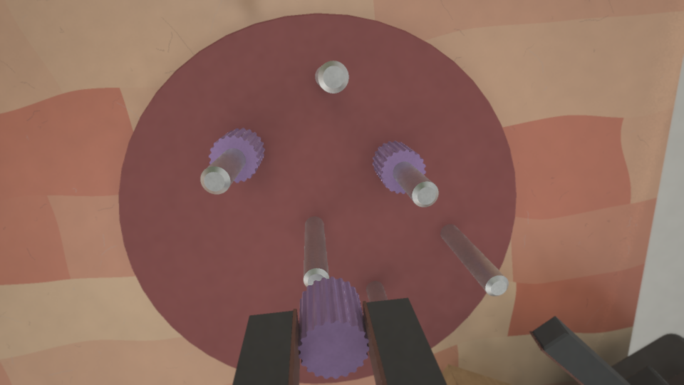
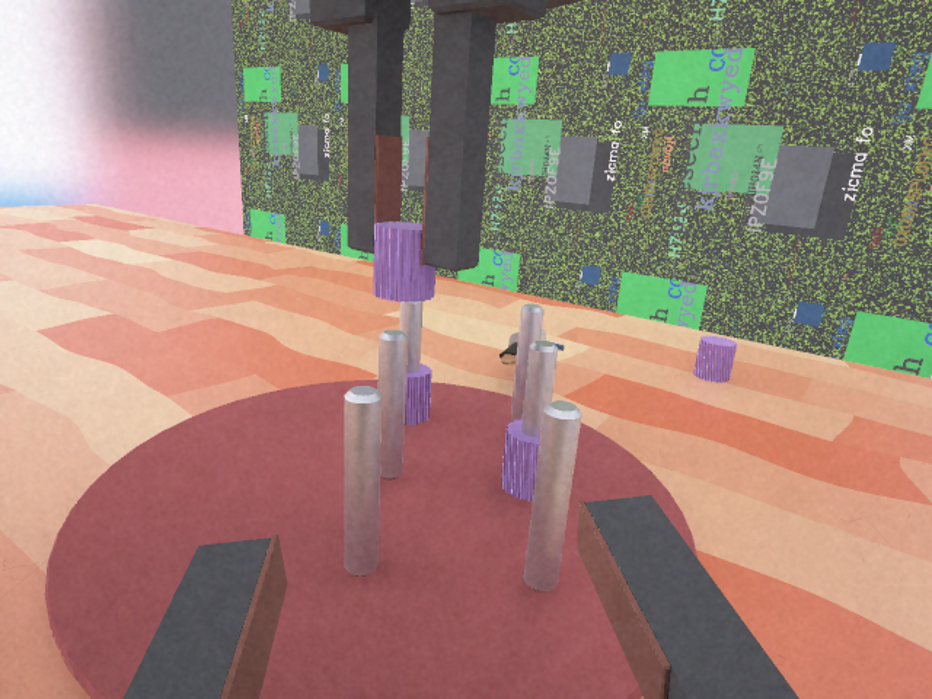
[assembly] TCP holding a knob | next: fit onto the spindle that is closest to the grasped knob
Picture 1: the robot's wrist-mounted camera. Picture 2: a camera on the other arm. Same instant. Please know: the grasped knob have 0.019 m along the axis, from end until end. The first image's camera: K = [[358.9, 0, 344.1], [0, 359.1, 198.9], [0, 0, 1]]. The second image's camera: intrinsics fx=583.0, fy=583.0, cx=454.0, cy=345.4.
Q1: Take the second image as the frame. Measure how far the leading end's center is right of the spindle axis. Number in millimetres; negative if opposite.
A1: 2.6

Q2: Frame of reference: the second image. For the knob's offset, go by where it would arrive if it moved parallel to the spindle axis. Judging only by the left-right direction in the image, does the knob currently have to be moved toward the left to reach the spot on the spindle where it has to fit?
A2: Yes

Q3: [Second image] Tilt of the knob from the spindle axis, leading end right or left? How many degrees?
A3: 0.0 degrees

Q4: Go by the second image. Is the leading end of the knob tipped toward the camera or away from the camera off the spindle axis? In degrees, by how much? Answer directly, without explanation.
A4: 0.0 degrees

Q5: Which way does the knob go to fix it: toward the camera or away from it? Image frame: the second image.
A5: Away from the camera, 2.4 mm.
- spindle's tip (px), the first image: [316, 281]
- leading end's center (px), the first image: [329, 302]
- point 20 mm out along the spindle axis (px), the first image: [318, 323]
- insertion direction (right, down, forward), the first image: [-0.09, -0.32, 0.94]
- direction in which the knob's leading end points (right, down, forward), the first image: [-0.09, -0.32, 0.94]
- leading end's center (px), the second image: [403, 294]
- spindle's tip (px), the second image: [393, 332]
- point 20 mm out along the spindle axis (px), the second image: [395, 262]
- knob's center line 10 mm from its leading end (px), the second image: [405, 258]
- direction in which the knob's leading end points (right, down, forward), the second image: [-0.06, 0.95, 0.32]
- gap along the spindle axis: 11.7 mm
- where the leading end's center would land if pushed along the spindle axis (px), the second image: [402, 335]
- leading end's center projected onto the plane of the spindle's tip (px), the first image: [327, 280]
